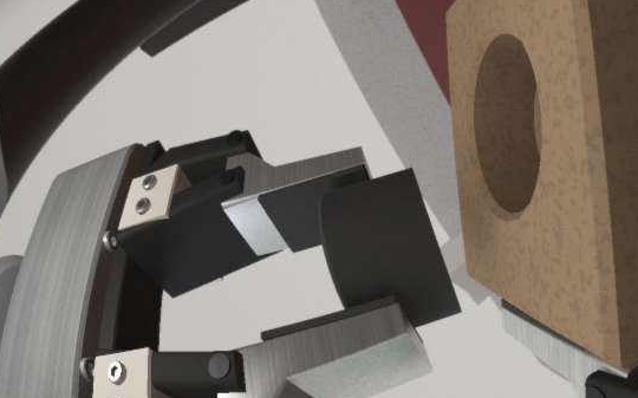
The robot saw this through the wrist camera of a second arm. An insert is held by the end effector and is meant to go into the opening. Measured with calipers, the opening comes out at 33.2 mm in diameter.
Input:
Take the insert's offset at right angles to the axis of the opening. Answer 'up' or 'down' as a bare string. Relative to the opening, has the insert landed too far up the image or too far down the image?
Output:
down
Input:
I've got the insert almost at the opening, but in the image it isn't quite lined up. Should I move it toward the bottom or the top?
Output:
top
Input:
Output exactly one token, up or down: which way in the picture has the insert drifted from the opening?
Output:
down
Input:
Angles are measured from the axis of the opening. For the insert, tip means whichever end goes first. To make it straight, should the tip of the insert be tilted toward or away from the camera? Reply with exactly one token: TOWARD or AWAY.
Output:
AWAY
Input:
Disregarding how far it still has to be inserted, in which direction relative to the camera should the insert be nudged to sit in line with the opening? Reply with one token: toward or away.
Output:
toward
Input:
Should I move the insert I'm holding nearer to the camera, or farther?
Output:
I should move it nearer.
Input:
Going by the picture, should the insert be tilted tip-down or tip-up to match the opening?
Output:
tip-down
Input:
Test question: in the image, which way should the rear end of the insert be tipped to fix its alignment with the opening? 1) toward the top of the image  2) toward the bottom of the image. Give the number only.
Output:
1
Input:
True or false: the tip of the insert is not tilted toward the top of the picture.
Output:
False
